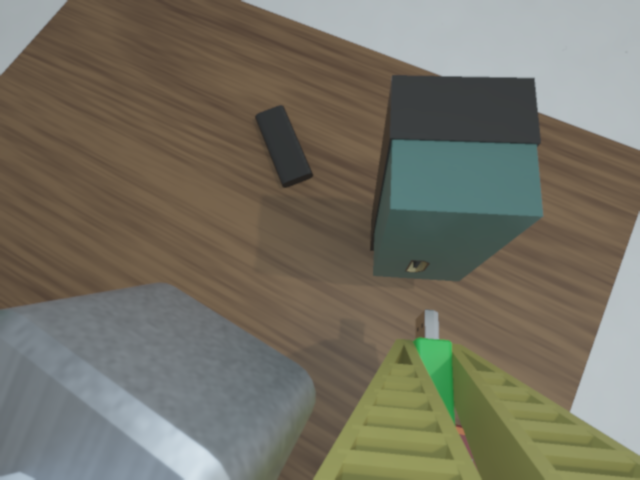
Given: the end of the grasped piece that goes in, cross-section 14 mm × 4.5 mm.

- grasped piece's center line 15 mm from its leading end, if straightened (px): (426, 363)
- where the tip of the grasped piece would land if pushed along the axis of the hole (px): (426, 267)

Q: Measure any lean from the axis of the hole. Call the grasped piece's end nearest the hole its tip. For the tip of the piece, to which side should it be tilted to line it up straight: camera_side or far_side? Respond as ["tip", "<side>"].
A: ["tip", "camera_side"]
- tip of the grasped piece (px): (426, 314)
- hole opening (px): (417, 266)

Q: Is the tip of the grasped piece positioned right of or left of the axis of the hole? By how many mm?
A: right, 3 mm
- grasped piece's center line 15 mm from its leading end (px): (427, 363)
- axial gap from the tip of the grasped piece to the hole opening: 16 mm
